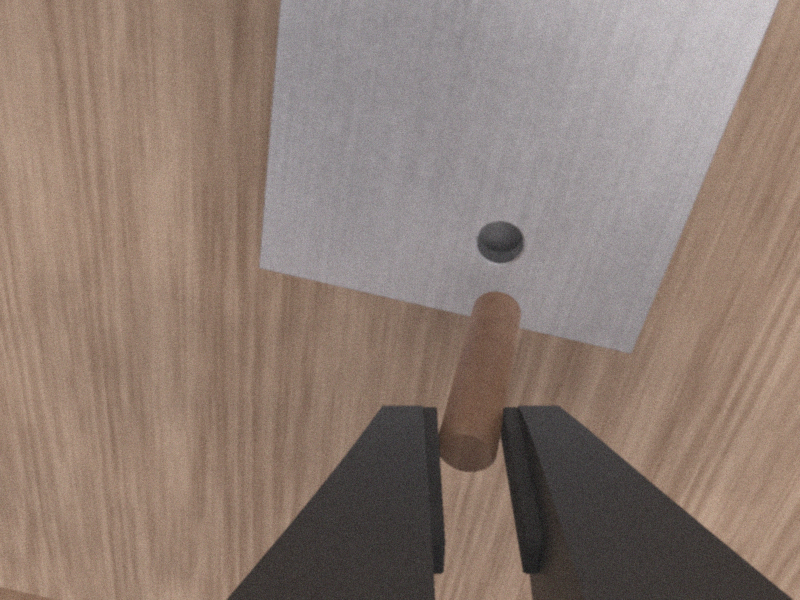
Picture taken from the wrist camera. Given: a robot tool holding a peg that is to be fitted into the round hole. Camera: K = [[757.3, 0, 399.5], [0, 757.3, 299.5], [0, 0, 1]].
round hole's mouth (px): (500, 243)
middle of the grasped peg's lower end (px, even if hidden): (497, 309)
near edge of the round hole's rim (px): (502, 222)
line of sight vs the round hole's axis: 27 deg
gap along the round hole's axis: 20.5 mm
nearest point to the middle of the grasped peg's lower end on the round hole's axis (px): (495, 296)
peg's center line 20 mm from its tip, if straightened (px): (491, 377)
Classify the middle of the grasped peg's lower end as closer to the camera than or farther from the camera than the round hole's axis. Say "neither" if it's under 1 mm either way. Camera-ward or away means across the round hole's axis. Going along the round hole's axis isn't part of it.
farther
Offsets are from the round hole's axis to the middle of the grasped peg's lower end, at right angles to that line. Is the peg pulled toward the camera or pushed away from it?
pushed
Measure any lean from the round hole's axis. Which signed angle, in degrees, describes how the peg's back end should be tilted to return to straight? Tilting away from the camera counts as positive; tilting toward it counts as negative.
-2°
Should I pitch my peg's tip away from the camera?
Yes.
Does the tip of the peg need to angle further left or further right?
Further left
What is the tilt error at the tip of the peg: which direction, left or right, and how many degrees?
Right, 4°
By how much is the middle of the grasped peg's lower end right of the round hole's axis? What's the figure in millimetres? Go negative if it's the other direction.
0.6
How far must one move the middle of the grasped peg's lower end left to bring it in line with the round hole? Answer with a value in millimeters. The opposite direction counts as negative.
0.6
